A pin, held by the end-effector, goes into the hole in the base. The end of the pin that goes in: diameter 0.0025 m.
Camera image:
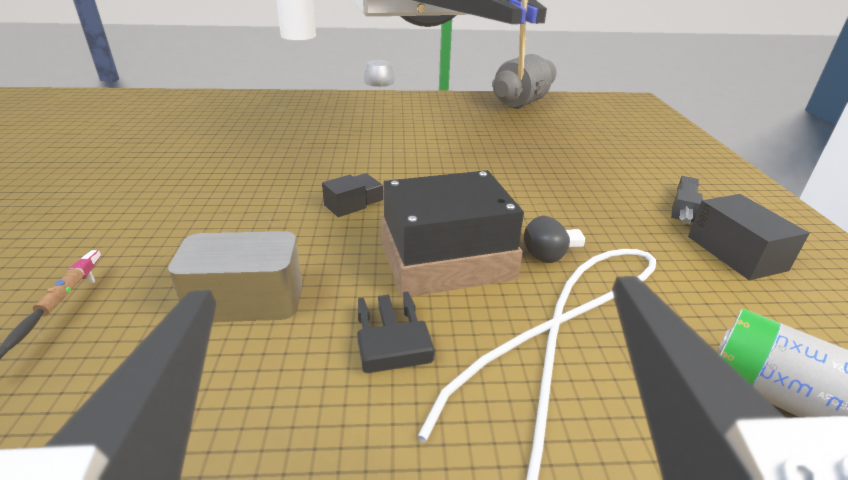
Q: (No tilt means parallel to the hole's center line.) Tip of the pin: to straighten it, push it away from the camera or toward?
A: Toward
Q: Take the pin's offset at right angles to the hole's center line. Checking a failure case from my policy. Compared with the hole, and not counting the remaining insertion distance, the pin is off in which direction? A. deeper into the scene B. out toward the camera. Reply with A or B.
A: B
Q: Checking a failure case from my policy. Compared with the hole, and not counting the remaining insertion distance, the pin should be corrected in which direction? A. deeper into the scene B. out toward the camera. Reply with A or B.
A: A
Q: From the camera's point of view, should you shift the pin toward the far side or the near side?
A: The far side
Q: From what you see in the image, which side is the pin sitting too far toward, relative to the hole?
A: The right
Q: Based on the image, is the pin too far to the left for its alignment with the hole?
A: No
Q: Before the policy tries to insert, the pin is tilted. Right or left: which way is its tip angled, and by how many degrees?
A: Right, 4.4 degrees
